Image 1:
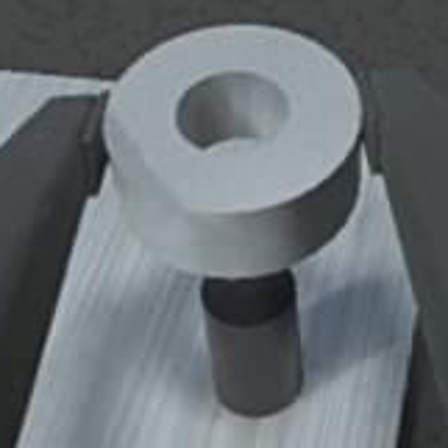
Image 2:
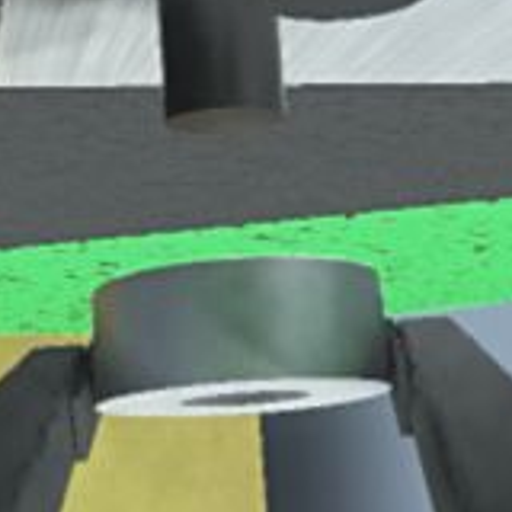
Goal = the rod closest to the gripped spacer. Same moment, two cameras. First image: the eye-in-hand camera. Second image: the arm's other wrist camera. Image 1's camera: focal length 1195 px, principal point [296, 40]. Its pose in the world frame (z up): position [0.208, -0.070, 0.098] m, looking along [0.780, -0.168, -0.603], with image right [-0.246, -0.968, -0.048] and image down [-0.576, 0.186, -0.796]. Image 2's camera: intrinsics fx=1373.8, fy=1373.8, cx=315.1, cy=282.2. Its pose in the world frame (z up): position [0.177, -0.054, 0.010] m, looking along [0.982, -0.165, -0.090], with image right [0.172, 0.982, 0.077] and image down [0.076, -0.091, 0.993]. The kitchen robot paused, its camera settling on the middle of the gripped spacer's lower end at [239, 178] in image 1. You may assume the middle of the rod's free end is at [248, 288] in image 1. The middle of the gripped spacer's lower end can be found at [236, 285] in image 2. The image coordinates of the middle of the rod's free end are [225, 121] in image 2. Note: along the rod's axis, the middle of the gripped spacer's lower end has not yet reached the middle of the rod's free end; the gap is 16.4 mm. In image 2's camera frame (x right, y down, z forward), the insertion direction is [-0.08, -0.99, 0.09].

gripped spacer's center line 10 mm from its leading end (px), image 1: [233, 121]
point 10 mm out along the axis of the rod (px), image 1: [242, 233]
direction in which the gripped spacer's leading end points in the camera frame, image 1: [0.04, 0.74, 0.68]
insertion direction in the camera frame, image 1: [0.05, 0.80, 0.60]
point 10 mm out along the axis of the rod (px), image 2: [232, 219]
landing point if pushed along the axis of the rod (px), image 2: [225, 127]
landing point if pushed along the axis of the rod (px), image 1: [249, 271]
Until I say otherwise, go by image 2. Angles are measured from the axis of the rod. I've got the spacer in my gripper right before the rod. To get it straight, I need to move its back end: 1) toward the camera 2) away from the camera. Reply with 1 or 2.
2
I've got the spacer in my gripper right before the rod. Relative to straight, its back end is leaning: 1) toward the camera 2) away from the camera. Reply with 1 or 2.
1
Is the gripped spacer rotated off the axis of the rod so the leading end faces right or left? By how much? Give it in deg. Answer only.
0 degrees
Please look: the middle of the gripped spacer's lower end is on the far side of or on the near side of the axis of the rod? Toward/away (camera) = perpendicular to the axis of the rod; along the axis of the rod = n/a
far side
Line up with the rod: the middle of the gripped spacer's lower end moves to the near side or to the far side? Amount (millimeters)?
2.9 mm to the near side
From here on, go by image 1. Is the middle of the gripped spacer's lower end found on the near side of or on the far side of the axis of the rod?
far side
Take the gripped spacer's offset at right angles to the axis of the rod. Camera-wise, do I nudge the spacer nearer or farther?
nearer
